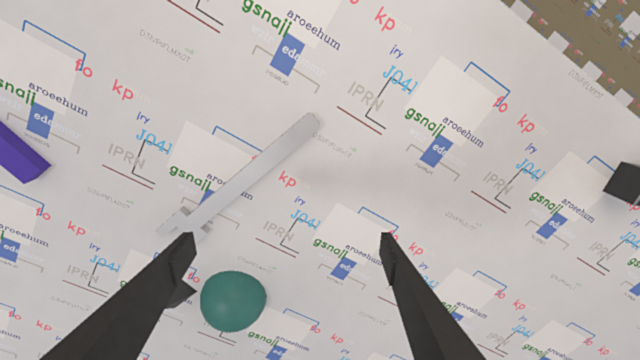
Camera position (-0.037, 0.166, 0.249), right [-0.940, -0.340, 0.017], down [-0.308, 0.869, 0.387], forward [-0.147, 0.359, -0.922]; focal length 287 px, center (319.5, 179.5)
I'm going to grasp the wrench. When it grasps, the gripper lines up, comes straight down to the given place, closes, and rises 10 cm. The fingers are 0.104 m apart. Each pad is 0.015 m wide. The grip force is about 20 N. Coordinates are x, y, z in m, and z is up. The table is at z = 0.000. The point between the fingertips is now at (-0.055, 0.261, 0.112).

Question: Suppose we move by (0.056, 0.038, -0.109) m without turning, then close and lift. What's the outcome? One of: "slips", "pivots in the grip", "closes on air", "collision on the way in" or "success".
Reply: success

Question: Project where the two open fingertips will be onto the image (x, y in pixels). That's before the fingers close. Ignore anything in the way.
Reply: (172, 189) and (284, 189)

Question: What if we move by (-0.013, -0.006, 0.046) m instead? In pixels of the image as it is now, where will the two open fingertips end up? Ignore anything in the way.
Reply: (188, 304) and (437, 303)

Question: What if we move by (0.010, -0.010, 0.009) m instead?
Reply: (172, 231) and (373, 231)

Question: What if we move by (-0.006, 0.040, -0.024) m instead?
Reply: (206, 270) and (357, 270)

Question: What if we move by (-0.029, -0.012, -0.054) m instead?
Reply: (265, 198) and (406, 198)
